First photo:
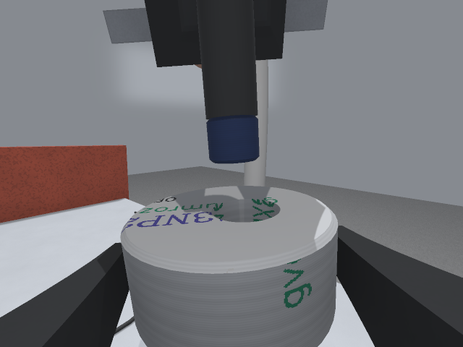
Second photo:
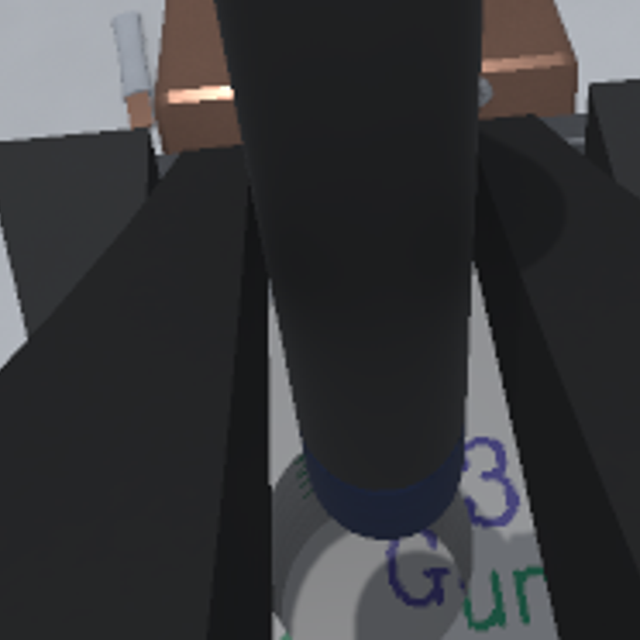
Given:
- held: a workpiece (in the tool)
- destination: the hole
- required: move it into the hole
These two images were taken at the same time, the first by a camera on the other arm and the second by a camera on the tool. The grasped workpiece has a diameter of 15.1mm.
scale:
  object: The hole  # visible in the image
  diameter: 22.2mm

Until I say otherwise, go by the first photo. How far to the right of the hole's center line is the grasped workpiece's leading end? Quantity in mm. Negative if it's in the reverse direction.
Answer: -2.5
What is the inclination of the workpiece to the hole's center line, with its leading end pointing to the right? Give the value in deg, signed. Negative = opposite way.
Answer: 0
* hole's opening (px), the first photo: [245, 208]
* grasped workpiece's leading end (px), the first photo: [234, 160]
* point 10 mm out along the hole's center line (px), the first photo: [243, 179]
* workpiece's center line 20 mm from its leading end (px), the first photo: [230, 91]
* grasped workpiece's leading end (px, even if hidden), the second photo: [384, 453]
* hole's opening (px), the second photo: [366, 540]
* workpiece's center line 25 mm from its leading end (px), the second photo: [375, 329]
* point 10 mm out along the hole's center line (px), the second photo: [361, 505]
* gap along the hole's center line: 16.3 mm
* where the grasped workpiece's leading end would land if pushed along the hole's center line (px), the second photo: [389, 516]
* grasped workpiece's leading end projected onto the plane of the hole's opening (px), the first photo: [237, 211]
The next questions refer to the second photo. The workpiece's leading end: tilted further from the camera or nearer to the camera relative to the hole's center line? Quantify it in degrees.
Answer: 0 degrees
